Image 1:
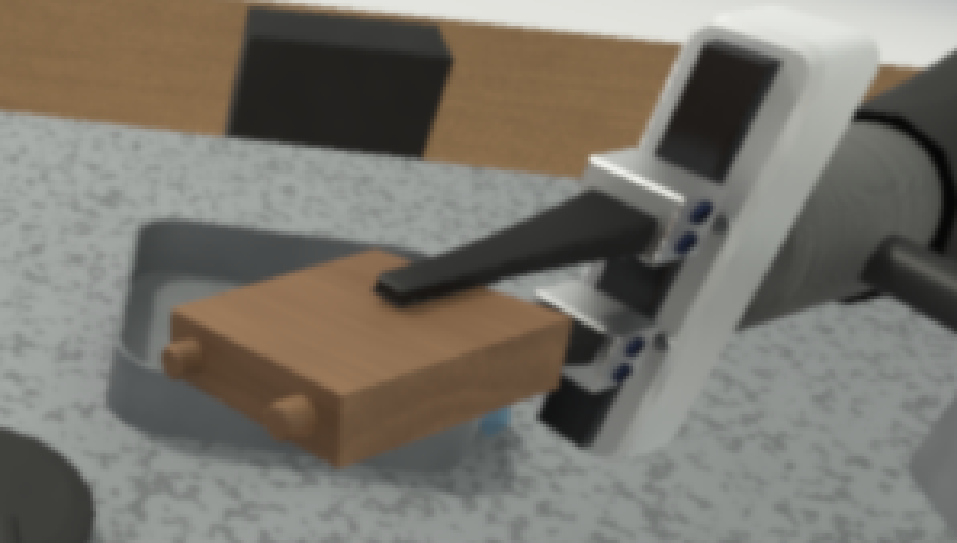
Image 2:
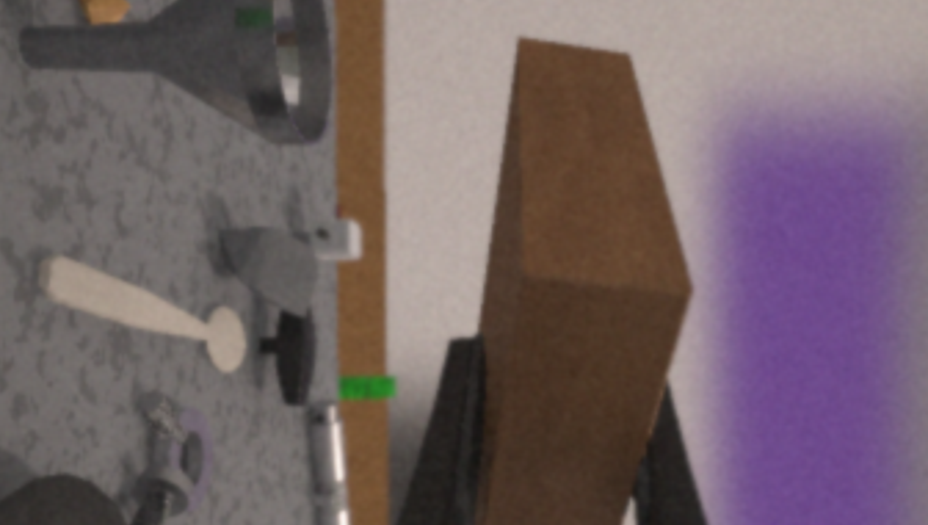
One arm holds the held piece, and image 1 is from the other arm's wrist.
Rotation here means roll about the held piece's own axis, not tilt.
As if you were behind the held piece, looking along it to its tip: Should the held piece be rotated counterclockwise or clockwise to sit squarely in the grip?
counterclockwise

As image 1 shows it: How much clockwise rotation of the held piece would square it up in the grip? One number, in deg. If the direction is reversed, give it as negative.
11
